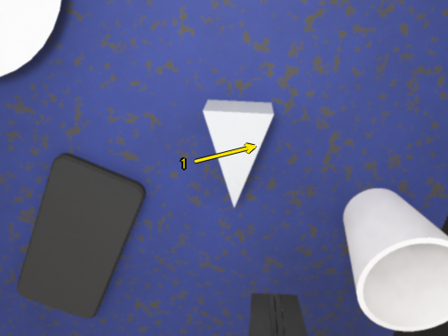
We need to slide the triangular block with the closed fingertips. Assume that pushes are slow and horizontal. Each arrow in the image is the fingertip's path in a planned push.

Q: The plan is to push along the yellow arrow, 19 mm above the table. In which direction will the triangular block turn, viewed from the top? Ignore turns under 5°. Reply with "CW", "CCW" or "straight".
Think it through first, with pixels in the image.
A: The push goes from (195, 161) to (254, 146).
In the image, it goes mostly right.
The center of mass is at (237, 139).
The push's line passes below the center of mass.
Pushing right, below the center of mass, turns it counterclockwise.
Answer: CCW
